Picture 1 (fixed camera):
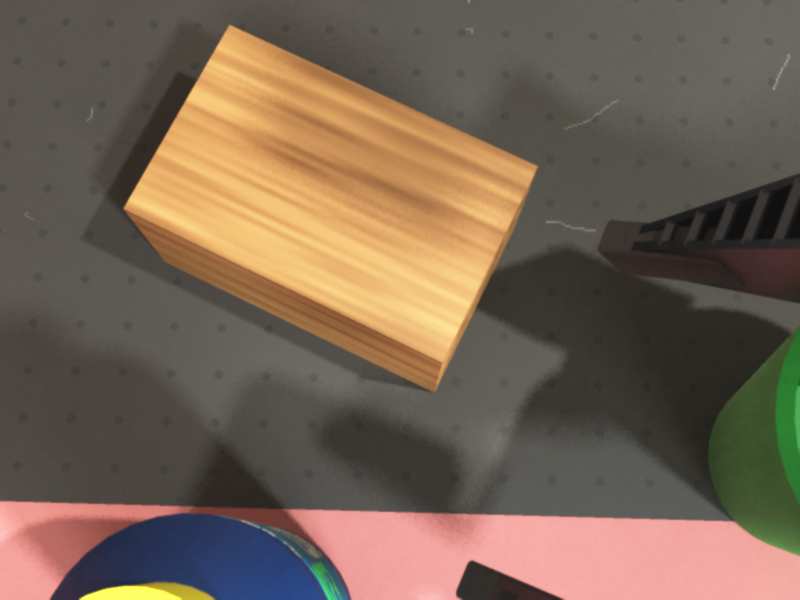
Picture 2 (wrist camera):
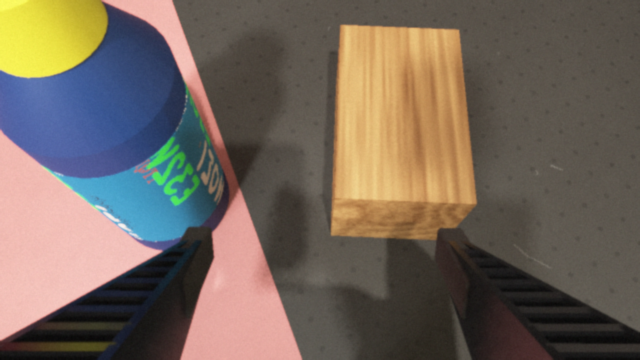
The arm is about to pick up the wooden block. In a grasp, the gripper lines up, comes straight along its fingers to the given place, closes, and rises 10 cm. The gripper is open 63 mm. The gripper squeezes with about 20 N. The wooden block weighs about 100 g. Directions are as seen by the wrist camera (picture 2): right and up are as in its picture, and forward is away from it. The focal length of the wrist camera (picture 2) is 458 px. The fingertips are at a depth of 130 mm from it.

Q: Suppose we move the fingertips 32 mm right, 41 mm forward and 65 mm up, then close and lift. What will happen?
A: The fingers miss it, and close on air.

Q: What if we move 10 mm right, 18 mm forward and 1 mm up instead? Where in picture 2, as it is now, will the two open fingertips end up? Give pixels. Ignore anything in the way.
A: (257, 232) and (452, 233)

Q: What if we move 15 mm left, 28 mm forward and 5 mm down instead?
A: (188, 245) and (370, 245)
